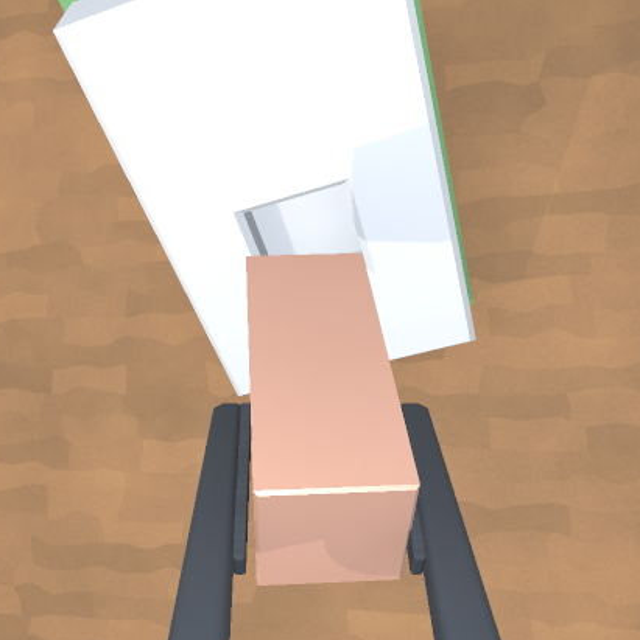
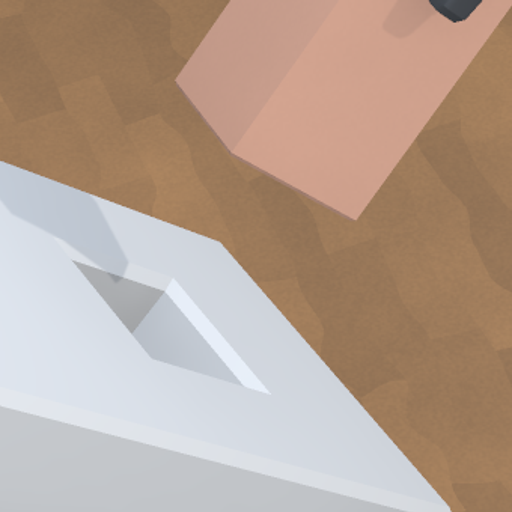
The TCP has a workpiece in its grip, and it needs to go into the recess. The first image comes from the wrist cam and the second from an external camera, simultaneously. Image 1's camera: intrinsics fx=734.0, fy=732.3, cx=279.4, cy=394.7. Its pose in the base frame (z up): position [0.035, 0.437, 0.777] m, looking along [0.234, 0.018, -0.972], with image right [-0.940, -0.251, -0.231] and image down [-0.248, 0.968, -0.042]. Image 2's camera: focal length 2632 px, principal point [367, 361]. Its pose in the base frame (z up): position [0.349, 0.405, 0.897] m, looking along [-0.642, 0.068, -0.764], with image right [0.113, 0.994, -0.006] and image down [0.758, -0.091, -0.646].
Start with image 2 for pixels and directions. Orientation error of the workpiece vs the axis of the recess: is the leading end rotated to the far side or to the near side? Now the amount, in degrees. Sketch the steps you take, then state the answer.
If it were straight, the workpiece would be seen about 78° from end-on
It's seen about 79° from end-on
Its back end leans 79 - 78 = 1° to the far side, so its leading end points to the near side
Answer: Near side, 1°
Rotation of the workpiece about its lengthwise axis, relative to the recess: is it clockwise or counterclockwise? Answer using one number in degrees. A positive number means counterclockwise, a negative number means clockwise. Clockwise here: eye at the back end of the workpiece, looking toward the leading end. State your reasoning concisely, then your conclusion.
Across its leading end, its midline runs from [203, 120] to [320, 184]
Matched to the recess, that would run from [214, 132] to [308, 172]
So it's rolled about 18° clockwise
Answer: -18
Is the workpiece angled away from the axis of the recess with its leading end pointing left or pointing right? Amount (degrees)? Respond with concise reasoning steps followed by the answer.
Leading end at [262, 153]
20 mm back along its center line: [340, 43]
If it were straight, that would be at [344, 47]
The difference has a component of 5.9 px left
At about 6.86 px/mm, that's 5.9 / 6.86 = 0.9 mm
Its back end leans asin(0.9 / 20) = 3° that way, so its leading end points right
Answer: Right, 3°
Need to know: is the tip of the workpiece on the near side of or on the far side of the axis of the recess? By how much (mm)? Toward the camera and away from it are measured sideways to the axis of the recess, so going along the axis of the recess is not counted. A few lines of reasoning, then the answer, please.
Image 2: leading end at [262, 153], recess at [162, 316]
Image 1: leading end at [302, 300], recess at [307, 245]
Let g be the gap along the axis, d the offset away from image 2's camera, and s the offset to the right in image 2
s ≈ -3.2 mm
In image 2 it looks 28.1 mm out along the axis: 0.96 g + 0.29 d = 28.1
In image 1 it looks -1.5 mm across the axis (right is positive): 0.79 d - 0.61 s = -1.5
Solving: g = 30.6 mm, d = -4.4 mm
Answer: Near side, 4.4 mm
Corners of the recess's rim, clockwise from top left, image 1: [243, 217], [343, 187], [367, 272], [275, 296]
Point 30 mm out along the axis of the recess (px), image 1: [310, 317]
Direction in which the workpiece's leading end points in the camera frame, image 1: [-0.05, -0.68, 0.73]
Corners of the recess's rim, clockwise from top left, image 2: [66, 246], [171, 282], [257, 384], [153, 353]
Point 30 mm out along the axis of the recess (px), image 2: [281, 164]
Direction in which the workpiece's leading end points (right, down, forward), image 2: [-0.58, 0.78, 0.22]
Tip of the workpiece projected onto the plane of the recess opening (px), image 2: [140, 309]
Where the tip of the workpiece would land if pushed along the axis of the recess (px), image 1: [300, 227]
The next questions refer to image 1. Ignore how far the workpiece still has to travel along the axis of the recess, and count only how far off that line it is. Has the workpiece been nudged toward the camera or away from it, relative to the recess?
Toward it
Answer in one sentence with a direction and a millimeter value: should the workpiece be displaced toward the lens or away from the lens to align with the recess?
It should be displaced 5.2 mm away from the lens.
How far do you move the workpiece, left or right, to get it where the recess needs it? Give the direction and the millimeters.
1.6 mm right
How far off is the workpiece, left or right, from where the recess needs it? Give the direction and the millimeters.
1.6 mm left
